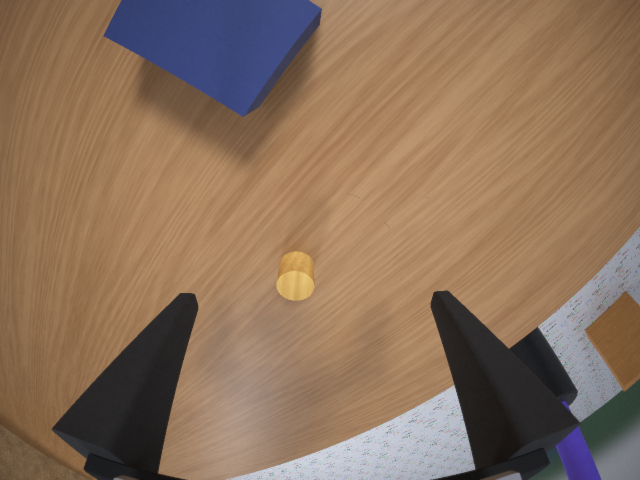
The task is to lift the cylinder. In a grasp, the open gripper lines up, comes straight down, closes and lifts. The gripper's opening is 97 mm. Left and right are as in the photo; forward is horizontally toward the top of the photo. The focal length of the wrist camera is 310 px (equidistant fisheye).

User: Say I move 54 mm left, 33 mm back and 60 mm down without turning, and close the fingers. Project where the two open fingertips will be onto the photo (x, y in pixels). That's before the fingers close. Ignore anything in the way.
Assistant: [160, 275] and [305, 277]

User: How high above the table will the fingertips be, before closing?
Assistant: 11 mm

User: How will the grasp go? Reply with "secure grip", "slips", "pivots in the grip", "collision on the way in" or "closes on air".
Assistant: collision on the way in

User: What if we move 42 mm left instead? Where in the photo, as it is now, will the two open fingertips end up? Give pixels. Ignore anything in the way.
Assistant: [116, 295] and [330, 302]

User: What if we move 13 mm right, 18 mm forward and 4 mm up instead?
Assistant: [216, 270] and [476, 267]

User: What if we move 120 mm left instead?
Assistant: [21, 285] and [149, 298]

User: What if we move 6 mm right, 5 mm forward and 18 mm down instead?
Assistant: [219, 265] and [434, 263]
